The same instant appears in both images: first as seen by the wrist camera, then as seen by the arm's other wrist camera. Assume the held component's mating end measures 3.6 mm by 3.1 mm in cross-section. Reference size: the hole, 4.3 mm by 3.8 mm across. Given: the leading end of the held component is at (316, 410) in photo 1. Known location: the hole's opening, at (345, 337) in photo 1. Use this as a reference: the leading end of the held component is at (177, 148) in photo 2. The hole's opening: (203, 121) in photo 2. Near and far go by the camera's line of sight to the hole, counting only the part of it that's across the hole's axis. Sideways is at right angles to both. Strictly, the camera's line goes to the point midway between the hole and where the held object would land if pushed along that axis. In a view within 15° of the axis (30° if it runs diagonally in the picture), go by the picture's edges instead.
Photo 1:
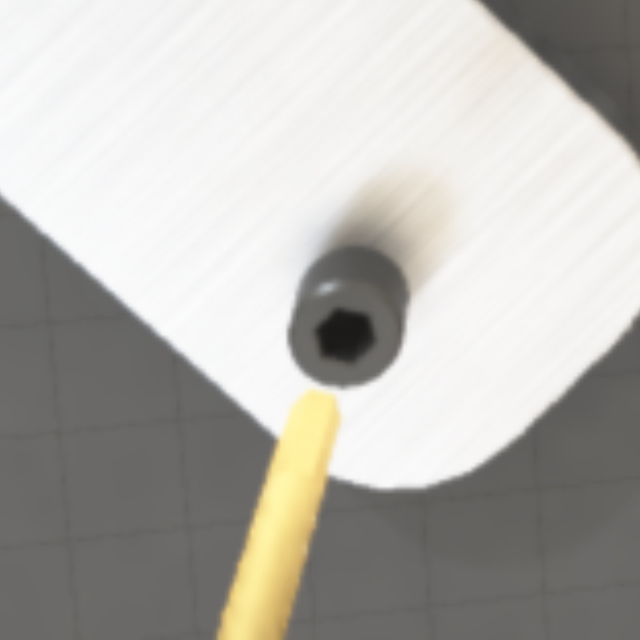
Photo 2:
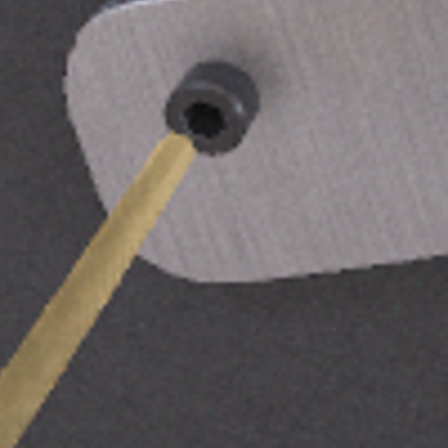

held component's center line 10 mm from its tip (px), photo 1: (291, 497)
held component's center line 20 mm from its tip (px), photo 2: (111, 251)
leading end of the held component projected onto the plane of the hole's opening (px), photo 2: (203, 109)
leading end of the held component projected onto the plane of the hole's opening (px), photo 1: (329, 346)
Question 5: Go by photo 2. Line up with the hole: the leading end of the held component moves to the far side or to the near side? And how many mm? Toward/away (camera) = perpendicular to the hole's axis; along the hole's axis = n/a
1.1 mm to the far side
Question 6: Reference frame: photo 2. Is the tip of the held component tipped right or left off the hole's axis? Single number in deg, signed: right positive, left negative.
-1
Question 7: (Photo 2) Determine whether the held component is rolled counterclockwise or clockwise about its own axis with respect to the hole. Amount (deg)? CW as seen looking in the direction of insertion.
0°
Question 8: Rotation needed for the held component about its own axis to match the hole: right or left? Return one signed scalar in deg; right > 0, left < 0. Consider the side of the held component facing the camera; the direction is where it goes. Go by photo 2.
0
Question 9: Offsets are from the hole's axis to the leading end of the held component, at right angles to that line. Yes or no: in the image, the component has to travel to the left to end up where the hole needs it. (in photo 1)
No
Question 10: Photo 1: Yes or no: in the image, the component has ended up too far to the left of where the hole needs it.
Yes
